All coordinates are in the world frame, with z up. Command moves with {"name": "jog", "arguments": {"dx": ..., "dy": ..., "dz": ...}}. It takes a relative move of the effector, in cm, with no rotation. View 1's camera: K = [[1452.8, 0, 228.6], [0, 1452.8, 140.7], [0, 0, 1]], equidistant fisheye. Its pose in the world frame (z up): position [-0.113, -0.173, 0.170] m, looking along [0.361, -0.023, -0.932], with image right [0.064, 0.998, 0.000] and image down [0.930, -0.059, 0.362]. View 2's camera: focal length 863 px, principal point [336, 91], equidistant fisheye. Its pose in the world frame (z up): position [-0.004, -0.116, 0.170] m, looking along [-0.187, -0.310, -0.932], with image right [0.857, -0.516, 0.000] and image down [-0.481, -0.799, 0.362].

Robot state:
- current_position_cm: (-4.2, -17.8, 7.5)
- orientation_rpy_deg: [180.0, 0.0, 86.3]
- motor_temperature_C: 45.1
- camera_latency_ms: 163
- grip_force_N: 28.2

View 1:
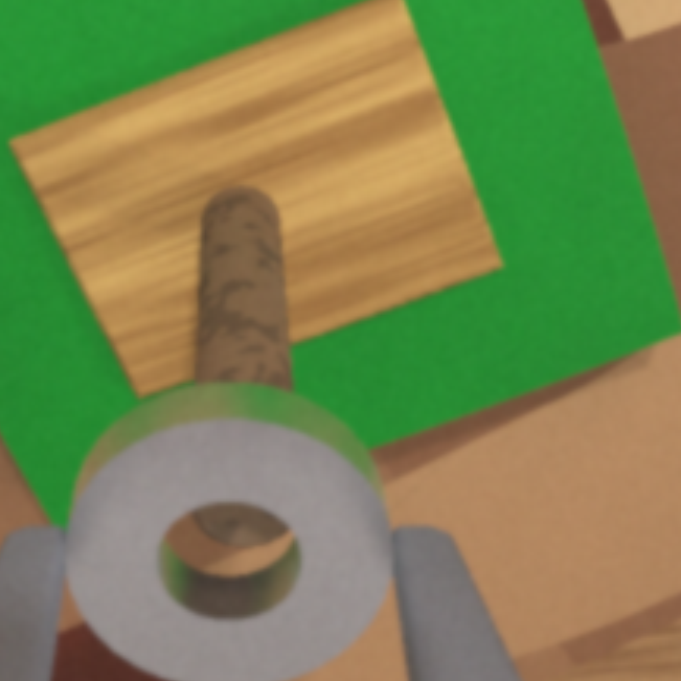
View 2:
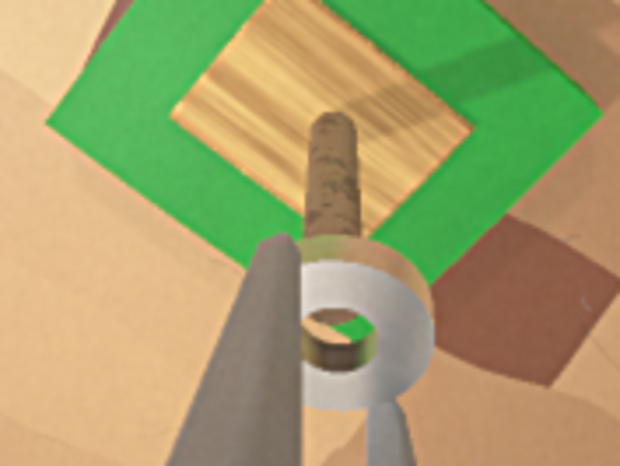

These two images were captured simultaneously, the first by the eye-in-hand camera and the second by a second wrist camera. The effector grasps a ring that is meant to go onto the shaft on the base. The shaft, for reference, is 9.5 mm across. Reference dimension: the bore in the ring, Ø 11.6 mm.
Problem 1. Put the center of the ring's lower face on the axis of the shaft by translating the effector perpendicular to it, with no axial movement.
{"name": "jog", "arguments": {"dx": 0.0, "dy": 0.1, "dz": 0.0}}

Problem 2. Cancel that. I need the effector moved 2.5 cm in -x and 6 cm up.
{"name": "jog", "arguments": {"dx": -2.5, "dy": 0.0, "dz": 6.0}}
